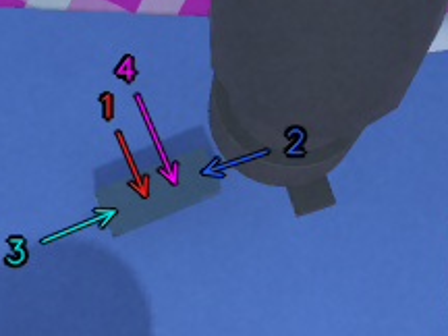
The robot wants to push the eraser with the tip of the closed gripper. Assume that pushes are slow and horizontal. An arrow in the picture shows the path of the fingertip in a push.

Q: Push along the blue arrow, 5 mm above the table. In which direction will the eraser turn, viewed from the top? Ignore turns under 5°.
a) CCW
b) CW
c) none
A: c
